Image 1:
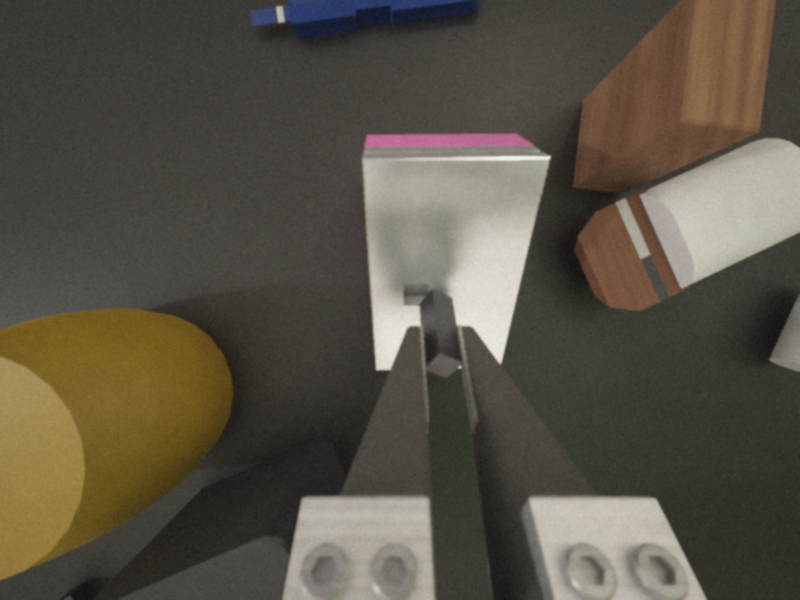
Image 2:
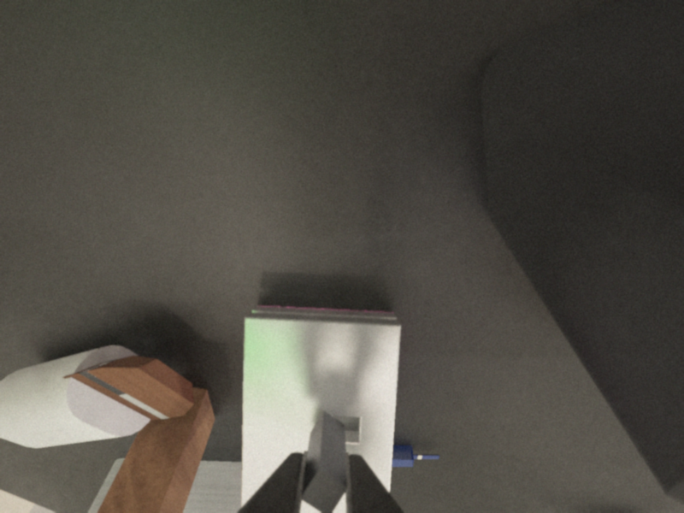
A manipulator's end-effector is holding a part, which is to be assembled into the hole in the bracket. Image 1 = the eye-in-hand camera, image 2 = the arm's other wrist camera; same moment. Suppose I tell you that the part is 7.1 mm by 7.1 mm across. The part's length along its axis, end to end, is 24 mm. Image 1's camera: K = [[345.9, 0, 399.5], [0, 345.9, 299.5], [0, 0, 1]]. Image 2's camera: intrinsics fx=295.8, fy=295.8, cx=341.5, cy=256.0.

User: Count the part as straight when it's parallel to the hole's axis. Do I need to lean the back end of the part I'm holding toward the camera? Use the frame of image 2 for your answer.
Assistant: No.
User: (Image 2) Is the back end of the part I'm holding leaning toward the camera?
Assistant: Yes.
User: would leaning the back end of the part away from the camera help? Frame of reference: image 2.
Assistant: yes
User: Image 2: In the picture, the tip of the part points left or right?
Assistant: left
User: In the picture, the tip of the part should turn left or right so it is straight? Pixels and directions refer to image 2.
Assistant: right
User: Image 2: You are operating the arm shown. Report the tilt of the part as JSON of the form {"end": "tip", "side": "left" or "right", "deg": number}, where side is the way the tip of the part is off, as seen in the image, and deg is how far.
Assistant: {"end": "tip", "side": "left", "deg": 2}
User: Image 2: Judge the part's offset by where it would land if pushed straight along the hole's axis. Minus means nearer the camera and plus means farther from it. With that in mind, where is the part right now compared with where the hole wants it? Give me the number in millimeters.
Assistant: -1.2 mm
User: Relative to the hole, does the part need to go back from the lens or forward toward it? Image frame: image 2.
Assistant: Back from the lens, 1.2 mm.
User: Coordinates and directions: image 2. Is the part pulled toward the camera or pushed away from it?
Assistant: pulled
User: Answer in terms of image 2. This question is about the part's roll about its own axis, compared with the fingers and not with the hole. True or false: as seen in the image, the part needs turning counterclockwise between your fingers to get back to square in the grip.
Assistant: True
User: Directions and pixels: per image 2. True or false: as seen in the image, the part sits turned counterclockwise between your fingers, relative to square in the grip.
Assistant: False
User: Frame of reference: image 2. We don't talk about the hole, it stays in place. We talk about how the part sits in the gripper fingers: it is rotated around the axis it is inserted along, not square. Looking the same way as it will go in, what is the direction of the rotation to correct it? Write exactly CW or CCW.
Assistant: CCW
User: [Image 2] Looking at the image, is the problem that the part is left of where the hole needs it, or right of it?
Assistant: It's left of it.
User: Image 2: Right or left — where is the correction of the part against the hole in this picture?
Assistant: Right
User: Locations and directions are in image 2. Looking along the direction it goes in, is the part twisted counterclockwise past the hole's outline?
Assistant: No.
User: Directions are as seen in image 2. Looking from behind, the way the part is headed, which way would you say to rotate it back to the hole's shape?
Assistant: Counterclockwise.
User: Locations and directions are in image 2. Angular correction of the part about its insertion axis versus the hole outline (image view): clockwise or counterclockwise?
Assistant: counterclockwise
